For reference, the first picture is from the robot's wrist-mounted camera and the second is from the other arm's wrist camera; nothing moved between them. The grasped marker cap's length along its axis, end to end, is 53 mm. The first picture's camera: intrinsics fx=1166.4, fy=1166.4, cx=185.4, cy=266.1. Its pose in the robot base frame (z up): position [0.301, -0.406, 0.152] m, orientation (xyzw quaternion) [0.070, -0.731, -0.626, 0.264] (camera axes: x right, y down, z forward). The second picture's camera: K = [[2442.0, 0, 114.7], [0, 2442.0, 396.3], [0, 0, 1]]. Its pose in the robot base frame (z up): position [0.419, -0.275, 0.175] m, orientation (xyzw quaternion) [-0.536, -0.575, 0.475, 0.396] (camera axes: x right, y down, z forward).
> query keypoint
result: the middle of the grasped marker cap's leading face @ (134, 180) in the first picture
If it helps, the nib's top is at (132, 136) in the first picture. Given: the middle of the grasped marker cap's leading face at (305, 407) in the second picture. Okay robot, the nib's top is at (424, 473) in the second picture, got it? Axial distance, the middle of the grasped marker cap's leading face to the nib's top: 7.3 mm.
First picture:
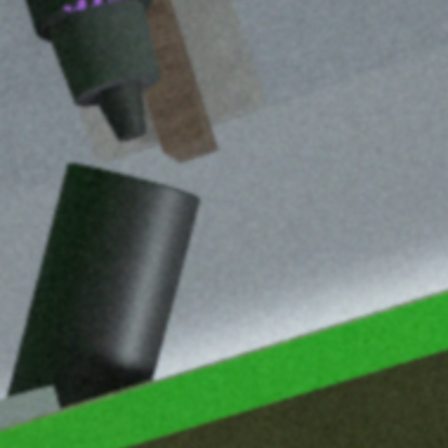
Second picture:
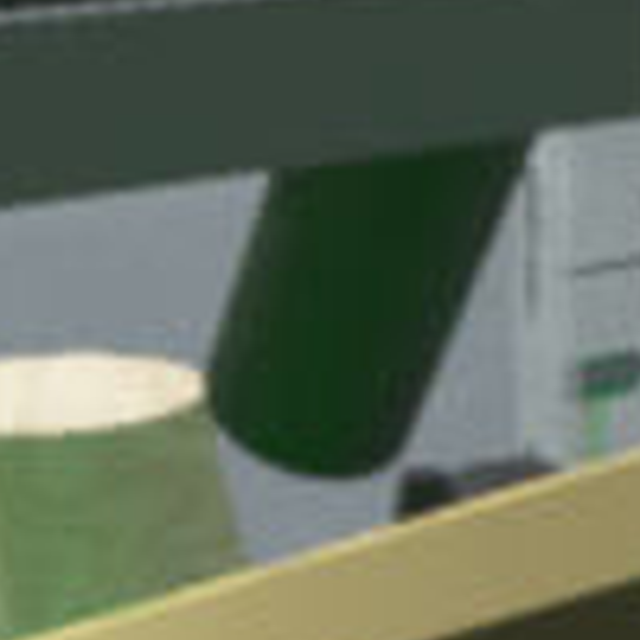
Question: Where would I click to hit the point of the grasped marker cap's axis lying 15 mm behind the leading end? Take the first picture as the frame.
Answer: (103, 300)
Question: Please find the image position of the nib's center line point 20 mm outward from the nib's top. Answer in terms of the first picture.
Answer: (178, 283)
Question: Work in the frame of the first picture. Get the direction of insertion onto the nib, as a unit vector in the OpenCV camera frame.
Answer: [-0.30, -0.95, 0.08]
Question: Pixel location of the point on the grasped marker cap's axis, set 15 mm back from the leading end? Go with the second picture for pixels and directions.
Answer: (361, 258)
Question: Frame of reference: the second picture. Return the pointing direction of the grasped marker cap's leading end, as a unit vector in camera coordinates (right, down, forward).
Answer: [-0.22, 0.72, 0.65]
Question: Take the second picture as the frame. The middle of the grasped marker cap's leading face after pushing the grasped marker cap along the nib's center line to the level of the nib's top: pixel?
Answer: (308, 498)
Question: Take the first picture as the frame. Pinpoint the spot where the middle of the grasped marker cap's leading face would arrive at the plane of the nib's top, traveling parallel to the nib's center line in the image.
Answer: (116, 123)
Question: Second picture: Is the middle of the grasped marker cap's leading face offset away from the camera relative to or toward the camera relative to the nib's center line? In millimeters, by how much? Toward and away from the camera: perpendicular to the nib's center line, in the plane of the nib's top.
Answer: 6 mm toward
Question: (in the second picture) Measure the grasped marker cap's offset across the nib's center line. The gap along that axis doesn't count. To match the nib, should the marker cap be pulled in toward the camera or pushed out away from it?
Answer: Pushed out
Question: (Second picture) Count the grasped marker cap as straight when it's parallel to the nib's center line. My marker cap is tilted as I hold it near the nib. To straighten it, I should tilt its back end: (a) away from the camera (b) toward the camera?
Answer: a
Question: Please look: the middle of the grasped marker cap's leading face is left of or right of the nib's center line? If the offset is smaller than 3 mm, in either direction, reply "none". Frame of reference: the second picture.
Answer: Left
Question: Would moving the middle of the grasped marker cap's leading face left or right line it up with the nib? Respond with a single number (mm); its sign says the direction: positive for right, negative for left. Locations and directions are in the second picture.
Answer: 9
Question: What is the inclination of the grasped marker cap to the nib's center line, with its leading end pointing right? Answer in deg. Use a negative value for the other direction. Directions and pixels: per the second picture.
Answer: -18
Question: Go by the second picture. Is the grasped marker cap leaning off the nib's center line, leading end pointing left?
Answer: Yes
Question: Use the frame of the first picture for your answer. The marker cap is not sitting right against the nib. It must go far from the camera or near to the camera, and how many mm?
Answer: Far from the camera, by 11 mm.
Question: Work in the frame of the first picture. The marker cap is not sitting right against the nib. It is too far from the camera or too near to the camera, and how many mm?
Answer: Too near to the camera, by 11 mm.
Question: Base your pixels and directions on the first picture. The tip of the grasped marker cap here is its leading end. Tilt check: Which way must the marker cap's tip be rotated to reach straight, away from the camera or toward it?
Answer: The tip must be rotated 6° away from the camera.
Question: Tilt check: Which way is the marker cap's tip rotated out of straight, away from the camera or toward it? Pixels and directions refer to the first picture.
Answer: The tip is rotated 6° toward the camera.
